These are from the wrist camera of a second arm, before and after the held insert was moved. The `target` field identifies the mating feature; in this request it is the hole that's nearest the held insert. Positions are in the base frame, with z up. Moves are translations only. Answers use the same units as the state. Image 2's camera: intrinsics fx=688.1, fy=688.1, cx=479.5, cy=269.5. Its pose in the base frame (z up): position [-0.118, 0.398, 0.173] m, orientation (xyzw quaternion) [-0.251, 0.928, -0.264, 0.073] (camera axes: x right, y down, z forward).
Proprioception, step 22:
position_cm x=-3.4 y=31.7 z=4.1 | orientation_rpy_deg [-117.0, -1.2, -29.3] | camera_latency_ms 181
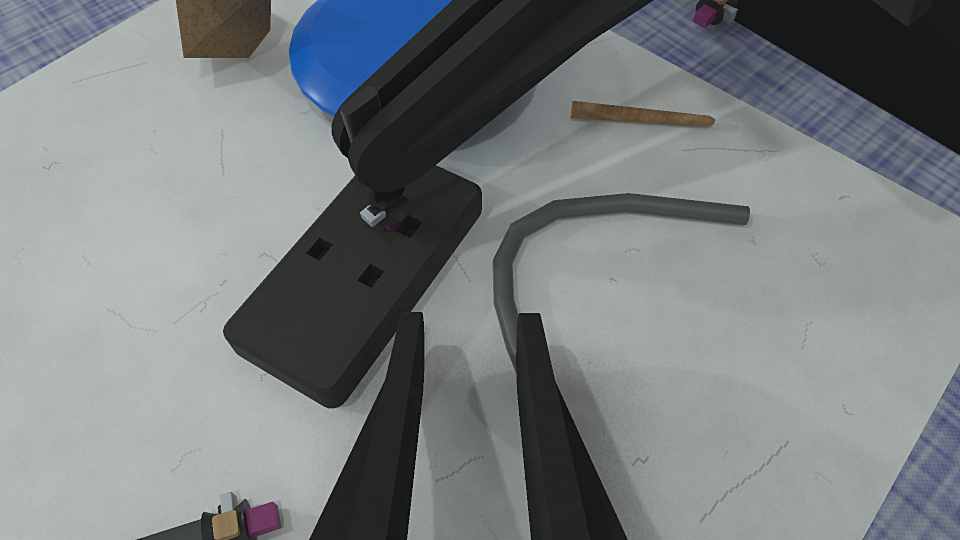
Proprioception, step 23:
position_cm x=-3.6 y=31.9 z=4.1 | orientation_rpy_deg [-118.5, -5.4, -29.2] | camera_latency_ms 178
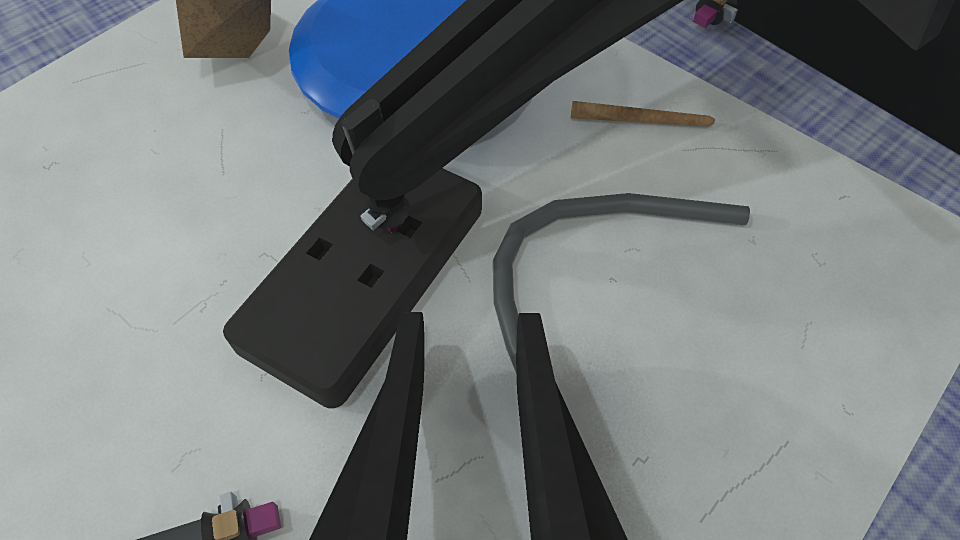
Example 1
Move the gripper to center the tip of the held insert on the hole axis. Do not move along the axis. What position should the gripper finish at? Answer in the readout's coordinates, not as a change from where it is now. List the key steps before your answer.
Now at x=-3.6 y=31.9 z=4.1
Move by x=-0.4 y=-0.1 z=0.0
x: -3.6 - 0.4 = -4.0
y: 31.9 - 0.1 = 31.8
z: 4.1 + 0.0 = 4.1
Answer: x=-4.0 y=31.8 z=4.1
